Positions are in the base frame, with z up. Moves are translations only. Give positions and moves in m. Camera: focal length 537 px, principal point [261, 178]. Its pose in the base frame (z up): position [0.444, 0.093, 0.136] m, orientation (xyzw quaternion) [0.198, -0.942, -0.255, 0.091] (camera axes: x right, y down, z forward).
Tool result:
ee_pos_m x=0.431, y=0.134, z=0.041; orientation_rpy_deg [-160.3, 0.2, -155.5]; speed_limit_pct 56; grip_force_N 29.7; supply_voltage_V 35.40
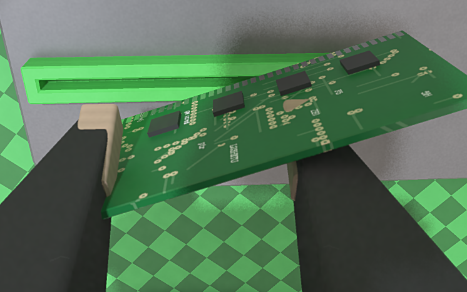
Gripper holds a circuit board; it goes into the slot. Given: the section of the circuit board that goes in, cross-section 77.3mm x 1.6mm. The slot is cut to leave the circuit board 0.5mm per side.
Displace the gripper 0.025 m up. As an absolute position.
x=0.431, y=0.134, z=0.066
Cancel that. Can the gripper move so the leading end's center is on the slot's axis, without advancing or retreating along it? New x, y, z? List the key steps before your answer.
Now at x=0.431, y=0.134, z=0.041
Move by x=0.007, y=0.006, z=0.000
x: 0.431 + 0.007 = 0.438
y: 0.134 + 0.006 = 0.140
z: 0.041 + 0.000 = 0.041
Answer: x=0.438, y=0.140, z=0.041
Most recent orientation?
[-160.3, 0.2, -155.5]
